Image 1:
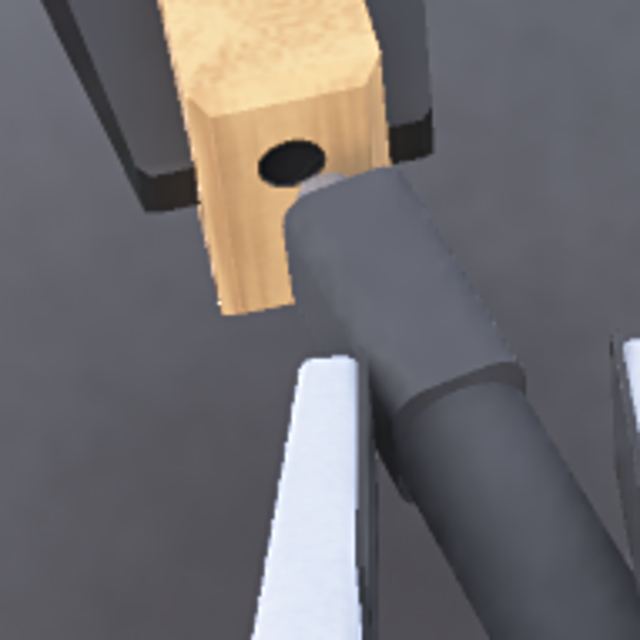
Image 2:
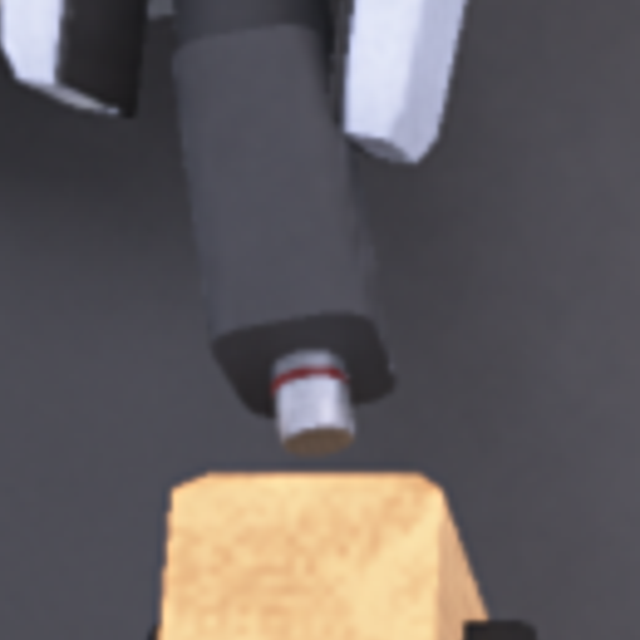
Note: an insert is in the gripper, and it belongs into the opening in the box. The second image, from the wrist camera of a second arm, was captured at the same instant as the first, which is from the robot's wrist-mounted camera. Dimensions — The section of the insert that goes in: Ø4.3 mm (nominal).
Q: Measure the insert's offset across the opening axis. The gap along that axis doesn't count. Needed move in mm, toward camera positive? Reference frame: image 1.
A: -0.9 mm
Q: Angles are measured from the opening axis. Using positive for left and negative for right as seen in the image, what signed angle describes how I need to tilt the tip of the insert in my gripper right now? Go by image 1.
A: -11°
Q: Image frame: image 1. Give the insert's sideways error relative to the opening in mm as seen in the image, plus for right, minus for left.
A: +1.6 mm
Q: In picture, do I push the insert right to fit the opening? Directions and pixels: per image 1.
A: No
